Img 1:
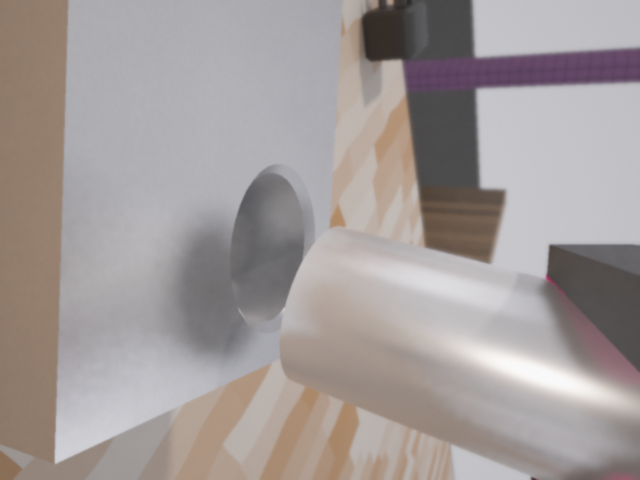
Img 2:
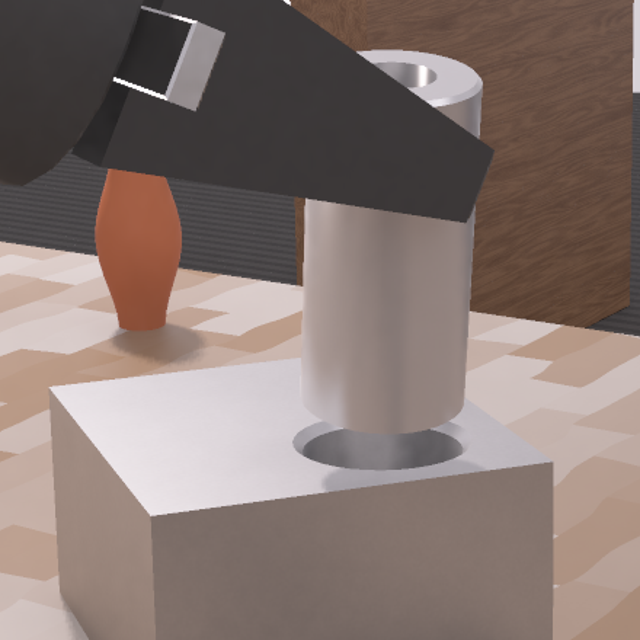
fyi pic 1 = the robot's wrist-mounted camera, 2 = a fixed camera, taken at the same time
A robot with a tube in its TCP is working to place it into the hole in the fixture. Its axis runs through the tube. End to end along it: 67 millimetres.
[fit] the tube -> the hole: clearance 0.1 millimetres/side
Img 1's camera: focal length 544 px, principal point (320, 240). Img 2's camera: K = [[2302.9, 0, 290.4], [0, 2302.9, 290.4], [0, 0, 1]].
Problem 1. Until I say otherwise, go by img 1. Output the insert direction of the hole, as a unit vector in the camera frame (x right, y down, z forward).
[-0.90, -0.08, 0.42]

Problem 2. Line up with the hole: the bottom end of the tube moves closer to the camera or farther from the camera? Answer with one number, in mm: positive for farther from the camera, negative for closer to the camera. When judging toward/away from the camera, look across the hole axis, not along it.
2.1

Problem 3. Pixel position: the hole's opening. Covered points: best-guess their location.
(278, 248)

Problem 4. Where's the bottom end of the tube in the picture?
(321, 304)

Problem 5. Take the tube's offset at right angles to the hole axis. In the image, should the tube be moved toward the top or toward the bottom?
Top

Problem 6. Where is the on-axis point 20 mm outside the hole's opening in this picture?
(364, 257)

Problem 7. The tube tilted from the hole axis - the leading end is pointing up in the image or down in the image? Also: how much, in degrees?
Up, 9°

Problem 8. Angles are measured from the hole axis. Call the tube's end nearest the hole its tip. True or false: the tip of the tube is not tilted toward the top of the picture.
False

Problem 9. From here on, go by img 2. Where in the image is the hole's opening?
(382, 440)

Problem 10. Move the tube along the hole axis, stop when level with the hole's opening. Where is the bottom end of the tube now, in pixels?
(383, 457)

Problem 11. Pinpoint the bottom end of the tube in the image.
(382, 396)

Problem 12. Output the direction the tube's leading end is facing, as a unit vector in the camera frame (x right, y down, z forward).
[-0.02, 0.92, 0.40]

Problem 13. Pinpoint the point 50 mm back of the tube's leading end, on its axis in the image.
(392, 160)

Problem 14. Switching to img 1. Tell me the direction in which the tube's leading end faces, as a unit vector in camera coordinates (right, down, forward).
[-0.88, -0.24, 0.41]

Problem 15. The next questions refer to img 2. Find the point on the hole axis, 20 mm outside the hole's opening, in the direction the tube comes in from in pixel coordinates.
(381, 346)

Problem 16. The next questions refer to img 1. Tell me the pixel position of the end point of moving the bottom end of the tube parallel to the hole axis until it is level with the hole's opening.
(267, 296)
